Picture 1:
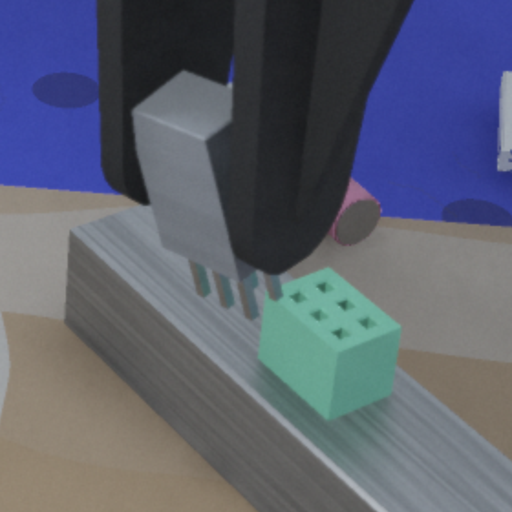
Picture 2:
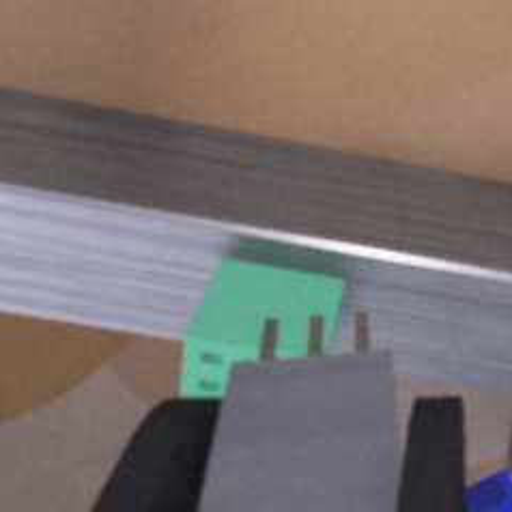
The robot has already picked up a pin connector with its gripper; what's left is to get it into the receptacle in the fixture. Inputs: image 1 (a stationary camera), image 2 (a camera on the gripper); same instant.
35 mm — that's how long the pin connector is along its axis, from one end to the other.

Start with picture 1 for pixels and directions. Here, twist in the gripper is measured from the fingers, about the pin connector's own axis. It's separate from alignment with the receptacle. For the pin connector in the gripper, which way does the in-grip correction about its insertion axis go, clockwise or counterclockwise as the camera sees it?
counterclockwise

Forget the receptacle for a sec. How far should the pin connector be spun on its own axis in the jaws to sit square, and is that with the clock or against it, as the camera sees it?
4 degrees against the clock

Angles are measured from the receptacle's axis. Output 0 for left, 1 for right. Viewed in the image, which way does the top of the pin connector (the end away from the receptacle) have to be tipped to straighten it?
1

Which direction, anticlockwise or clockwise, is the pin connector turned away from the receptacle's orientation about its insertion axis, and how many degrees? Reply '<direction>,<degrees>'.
anticlockwise,8

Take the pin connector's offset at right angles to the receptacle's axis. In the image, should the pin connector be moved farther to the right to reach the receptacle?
Yes

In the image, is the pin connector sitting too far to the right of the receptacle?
No

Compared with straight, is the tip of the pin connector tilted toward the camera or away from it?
The tip is tilted 3° away from the camera.

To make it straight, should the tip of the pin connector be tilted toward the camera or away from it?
The tip should be tilted 3° toward the camera.

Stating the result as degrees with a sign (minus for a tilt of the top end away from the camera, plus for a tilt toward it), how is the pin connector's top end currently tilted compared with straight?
+3°

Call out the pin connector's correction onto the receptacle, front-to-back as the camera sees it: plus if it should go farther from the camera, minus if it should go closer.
+2 mm

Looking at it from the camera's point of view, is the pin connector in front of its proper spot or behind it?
front

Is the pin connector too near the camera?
Yes
